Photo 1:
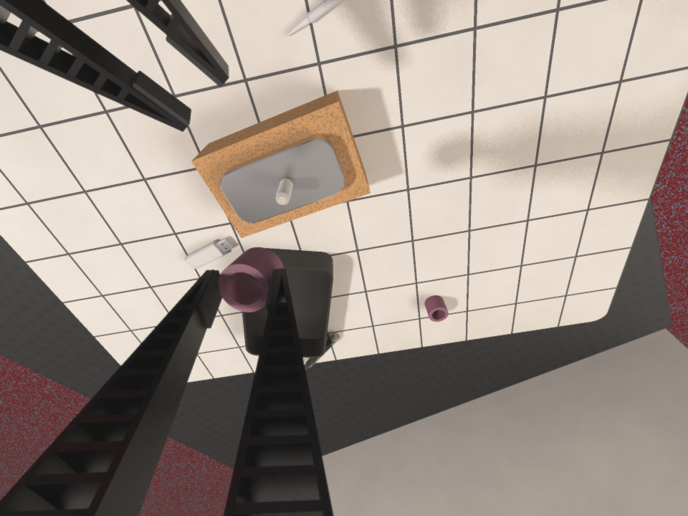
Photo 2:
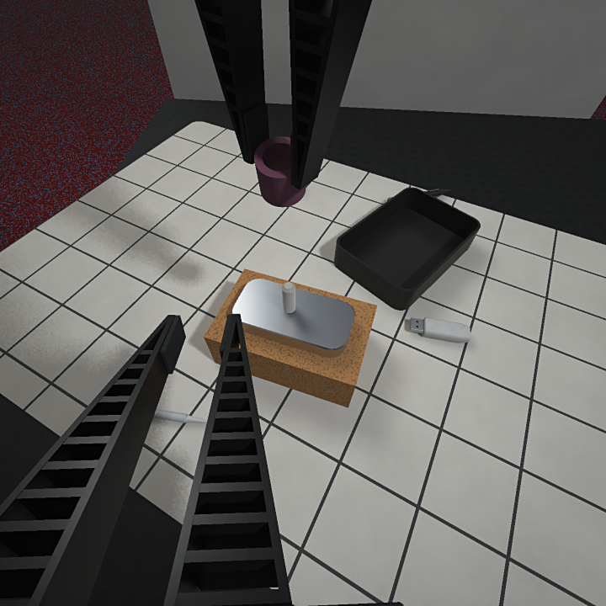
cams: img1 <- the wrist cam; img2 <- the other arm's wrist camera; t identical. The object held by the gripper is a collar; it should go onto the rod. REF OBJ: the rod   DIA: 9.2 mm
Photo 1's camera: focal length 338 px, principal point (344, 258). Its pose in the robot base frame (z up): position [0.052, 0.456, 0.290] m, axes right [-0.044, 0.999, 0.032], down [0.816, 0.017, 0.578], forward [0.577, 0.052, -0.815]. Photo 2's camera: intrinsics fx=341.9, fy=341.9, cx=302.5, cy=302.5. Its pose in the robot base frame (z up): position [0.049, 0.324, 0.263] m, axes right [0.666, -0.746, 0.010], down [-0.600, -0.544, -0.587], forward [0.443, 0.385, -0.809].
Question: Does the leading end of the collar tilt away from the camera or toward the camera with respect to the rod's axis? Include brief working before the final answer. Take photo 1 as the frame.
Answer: Leading end at (261, 269)
20 mm back along its center line: (244, 288)
If it were straight, that would be at (253, 297)
The difference has a component of 5.8 px toward the camera
At about 1.76 px/mm, that's 5.8 / 1.76 = 3.3 mm
Its tail end leans asin(3.3 / 20) = 9° that way, so its leading end points away from the camera
Answer: away
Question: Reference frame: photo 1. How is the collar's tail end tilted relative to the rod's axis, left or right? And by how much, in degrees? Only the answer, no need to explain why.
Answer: left, 13°
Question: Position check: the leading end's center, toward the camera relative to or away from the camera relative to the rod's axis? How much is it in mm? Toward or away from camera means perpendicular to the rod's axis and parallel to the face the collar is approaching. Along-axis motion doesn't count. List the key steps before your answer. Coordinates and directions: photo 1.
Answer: Photo 1: leading end at (261, 269), rod at (282, 200)
Photo 2: leading end at (283, 188), rod at (288, 285)
Let g be the gap along the axis, d the offset away from photo 1's camera, and s the offset to the right in photo 1
s ≈ -1.1 mm
In photo 1 it looks 33.8 mm out along the axis: 0.45 g + 0.89 d = 33.8
In photo 2 it looks -0.7 mm across the axis (right is positive): 0.88 d - 0.47 s = -0.7
Solving: g = 77.8 mm, d = -1.4 mm
Answer: toward, 1.4 mm
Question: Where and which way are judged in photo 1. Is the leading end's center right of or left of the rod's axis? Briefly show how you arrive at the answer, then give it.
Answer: Leading end at (261, 269), rod at (282, 200)
Gap along the axis ≈ 77.7 mm
Pushed straight on, it lands at (281, 197)
Its miss has a component of 1.8 px left
Scale that way ≈ 1.55 px/mm
Offset = 1.8 / 1.55 = 1.2 mm
Answer: left
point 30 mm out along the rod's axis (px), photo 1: (276, 222)
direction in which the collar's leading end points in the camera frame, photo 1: [0.13, -0.37, 0.92]
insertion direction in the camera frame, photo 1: [-0.03, -0.58, 0.82]
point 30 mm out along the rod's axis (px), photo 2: (287, 254)
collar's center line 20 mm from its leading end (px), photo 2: (280, 158)
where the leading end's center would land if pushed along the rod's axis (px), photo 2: (287, 287)
